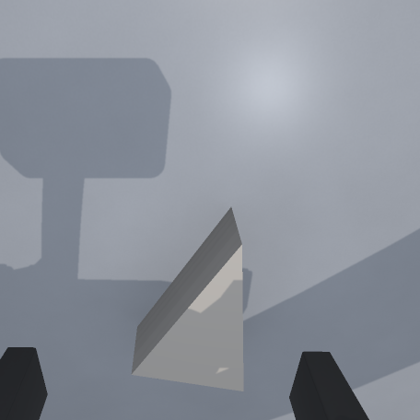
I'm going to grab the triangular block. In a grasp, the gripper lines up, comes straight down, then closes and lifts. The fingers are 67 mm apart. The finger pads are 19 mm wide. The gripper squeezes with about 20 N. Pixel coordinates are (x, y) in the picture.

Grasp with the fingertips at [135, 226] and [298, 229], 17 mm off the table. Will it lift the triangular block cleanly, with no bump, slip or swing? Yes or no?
Yes
